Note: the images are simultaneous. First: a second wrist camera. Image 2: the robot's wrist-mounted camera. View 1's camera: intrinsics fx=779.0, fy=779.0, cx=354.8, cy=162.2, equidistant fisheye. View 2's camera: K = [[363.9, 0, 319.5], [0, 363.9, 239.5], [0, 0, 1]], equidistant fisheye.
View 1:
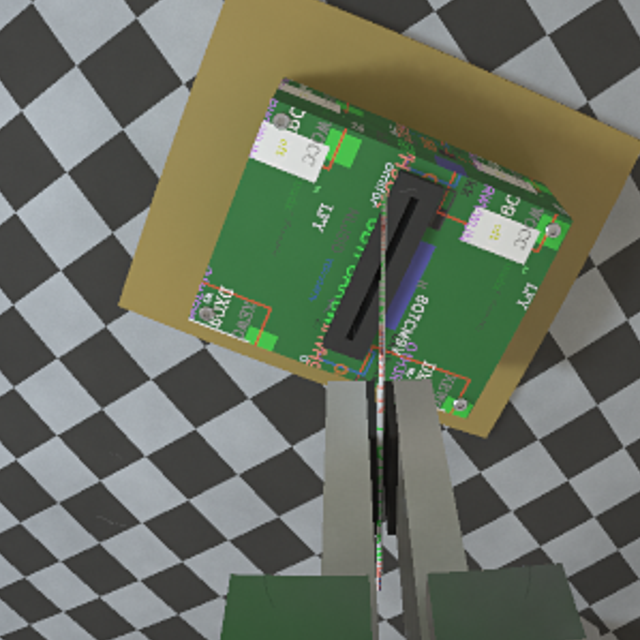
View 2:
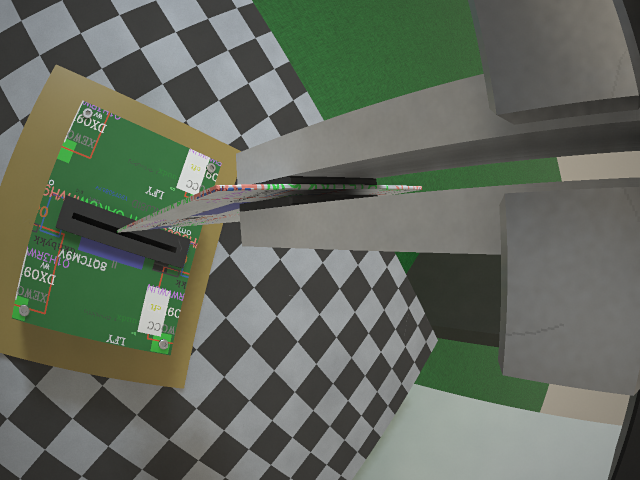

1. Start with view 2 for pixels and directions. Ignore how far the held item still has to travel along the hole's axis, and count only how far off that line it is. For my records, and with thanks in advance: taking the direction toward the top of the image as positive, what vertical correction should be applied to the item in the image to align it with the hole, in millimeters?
-2.3 mm
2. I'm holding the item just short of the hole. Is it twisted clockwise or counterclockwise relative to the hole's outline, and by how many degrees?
Counterclockwise, 23 degrees.
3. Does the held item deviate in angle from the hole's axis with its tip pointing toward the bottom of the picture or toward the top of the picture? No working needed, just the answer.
Down
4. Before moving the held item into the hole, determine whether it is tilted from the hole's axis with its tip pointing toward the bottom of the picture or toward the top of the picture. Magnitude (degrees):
2° down
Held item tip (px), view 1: (383, 287)
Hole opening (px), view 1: (381, 271)
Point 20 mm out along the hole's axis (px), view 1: (382, 297)
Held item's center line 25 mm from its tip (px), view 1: (383, 329)
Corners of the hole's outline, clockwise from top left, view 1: (410, 196), (419, 199), (353, 341), (345, 338)
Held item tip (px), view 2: (185, 225)
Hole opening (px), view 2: (125, 233)
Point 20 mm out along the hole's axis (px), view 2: (133, 232)
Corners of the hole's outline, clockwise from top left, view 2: (73, 212), (177, 247), (175, 253), (71, 218)
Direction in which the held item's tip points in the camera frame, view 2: [-0.66, 0.05, 0.75]
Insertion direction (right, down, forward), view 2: [-0.66, 0.01, 0.75]
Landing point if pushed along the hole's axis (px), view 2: (154, 229)
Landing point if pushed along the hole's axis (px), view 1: (379, 229)
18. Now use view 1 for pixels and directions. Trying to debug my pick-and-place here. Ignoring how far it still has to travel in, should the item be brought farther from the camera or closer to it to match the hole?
Farther
